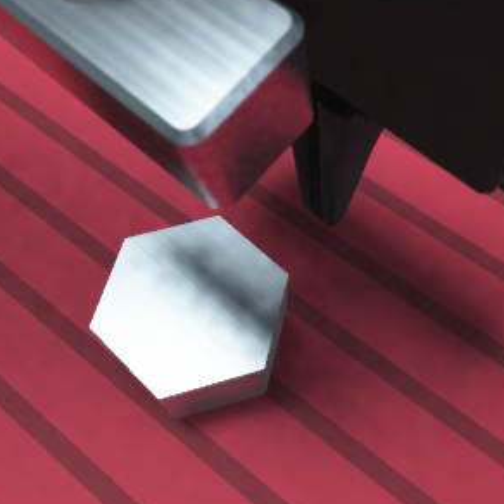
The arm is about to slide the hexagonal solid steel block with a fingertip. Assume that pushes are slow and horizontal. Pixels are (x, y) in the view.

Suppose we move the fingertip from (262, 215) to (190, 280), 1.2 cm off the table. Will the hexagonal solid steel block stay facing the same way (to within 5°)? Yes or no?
No
